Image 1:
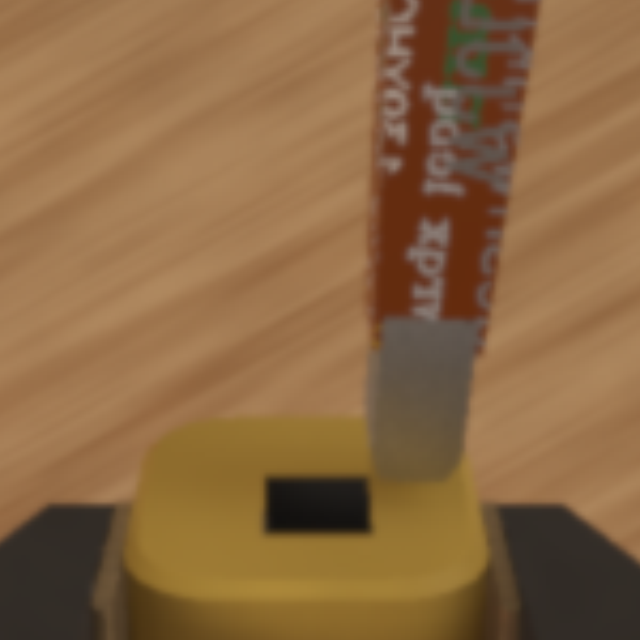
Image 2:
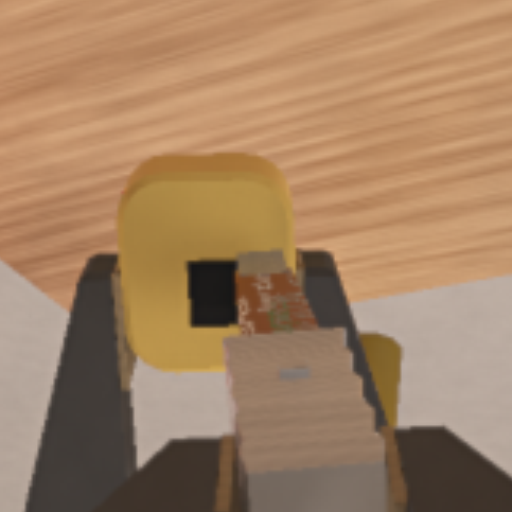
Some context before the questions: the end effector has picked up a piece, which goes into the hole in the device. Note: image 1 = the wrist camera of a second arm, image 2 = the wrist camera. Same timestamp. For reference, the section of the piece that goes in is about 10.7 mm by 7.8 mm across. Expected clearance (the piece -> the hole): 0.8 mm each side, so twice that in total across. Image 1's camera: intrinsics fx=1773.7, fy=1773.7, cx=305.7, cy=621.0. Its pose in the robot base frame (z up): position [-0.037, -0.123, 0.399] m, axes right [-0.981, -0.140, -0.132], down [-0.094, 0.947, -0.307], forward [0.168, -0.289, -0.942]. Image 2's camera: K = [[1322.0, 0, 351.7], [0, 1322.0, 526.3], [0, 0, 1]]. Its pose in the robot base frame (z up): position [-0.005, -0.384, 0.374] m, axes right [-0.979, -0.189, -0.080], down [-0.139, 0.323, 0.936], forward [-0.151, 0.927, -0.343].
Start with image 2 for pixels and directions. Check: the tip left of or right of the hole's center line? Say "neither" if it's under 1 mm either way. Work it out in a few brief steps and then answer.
Tip at (259, 276), hole at (214, 293)
Gap along the axis ≈ 2.4 mm
Pushed straight in, it lands at (259, 272)
Its miss has a component of 44.8 px right
Scale that way ≈ 5.73 px/mm
Offset = 44.8 / 5.73 = 7.8 mm
Final answer: right
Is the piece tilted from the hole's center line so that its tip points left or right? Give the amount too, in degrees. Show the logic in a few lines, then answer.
Tip at (259, 276)
50 mm back along its center line: (285, 387)
If it were straight, that would be at (263, 380)
The difference has a component of 22.6 px right
At about 7.15 px/mm, that's 22.6 / 7.15 = 3.2 mm
Its back end leans asin(3.2 / 50) = 4° that way, so its tip points left
Final answer: 4° left
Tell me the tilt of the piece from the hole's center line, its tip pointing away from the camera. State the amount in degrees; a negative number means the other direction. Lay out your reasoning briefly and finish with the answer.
If it were straight, the piece would be seen about 17° from end-on
It's seen about 18° from end-on
Its back end leans 18 - 17 = 1° farther from the camera, so its tip points closer to the camera
Final answer: -1
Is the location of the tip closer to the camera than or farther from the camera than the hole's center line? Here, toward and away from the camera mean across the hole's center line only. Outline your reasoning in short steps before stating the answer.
Image 2: tip at (259, 276), hole at (214, 293)
Image 1: tip at (408, 462), hole at (317, 504)
Let g be the gap along the axis, d the offset away from image 2's camera, and s the offset to the right in image 2
s ≈ 7.8 mm
In image 2 it looks -3.6 mm out along the axis: 0.3 g + 0.95 d - 0.05 s = -3.6
In image 1 it looks 3.7 mm out along the axis: 0.9 g - 0.43 d - 0.02 s = 3.7
Solving: g = 2.3 mm, d = -4.1 mm
Final answer: closer
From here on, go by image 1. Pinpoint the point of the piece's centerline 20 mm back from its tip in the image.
(431, 241)
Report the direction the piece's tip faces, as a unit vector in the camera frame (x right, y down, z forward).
[-0.06, 0.86, 0.51]
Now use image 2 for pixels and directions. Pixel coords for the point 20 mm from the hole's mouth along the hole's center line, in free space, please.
(212, 331)
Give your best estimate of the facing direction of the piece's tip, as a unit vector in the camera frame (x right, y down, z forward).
[-0.13, -0.48, 0.87]
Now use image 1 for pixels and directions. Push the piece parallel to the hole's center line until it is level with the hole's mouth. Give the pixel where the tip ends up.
(408, 486)
